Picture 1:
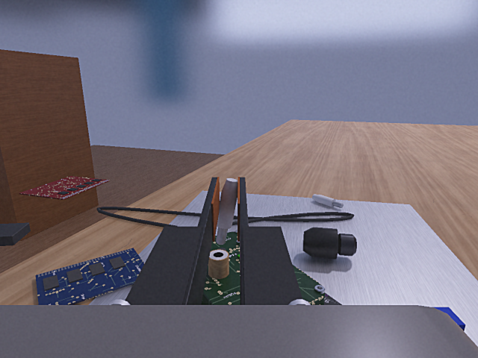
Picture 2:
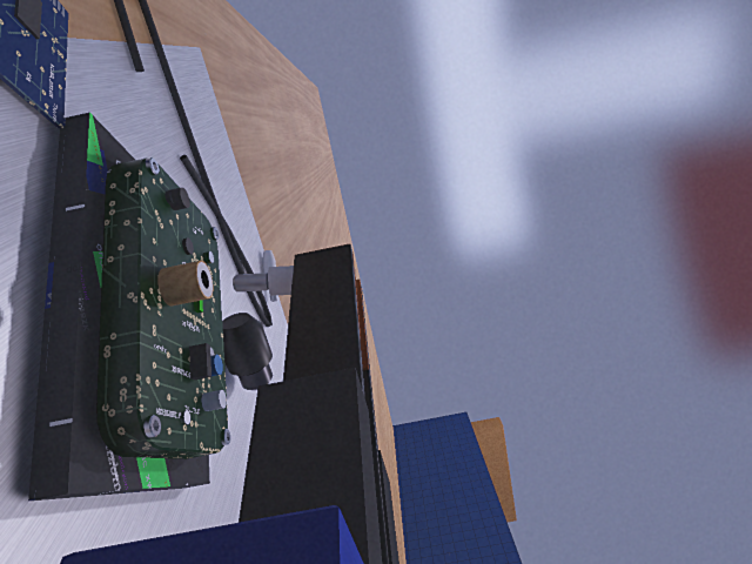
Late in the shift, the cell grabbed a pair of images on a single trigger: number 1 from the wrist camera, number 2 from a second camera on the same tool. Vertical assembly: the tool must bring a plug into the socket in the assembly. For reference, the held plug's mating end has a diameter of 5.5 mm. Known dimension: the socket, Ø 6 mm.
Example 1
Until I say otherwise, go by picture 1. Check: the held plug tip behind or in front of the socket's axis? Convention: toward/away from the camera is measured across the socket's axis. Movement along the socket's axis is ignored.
In front
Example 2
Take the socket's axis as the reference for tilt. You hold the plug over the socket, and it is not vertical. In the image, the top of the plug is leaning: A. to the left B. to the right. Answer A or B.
B
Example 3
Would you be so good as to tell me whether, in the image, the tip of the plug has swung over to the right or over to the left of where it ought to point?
It has swung 11° over to the left.
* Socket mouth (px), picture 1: [218, 254]
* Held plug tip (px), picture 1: [220, 243]
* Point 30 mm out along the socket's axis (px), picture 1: [217, 206]
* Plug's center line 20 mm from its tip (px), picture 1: [226, 210]
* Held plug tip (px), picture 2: [233, 283]
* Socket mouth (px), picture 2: [205, 279]
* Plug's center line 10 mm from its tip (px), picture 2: [266, 281]
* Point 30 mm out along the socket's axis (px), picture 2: [298, 260]
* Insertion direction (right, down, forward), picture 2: [-0.98, 0.20, 0.04]
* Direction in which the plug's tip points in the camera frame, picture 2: [-0.99, 0.06, -0.09]
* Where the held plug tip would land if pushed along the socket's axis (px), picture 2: [204, 289]
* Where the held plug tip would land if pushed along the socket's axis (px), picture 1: [220, 257]
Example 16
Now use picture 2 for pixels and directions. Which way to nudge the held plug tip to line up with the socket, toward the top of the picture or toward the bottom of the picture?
Up
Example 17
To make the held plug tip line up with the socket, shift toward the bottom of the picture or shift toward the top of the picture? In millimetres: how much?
3.0 mm up
